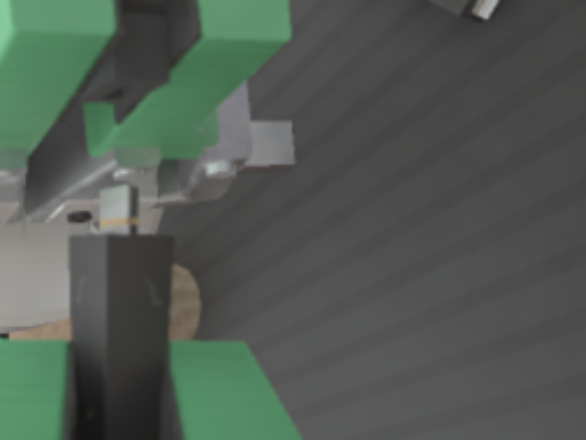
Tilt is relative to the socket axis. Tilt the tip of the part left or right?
Left
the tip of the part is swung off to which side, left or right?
right
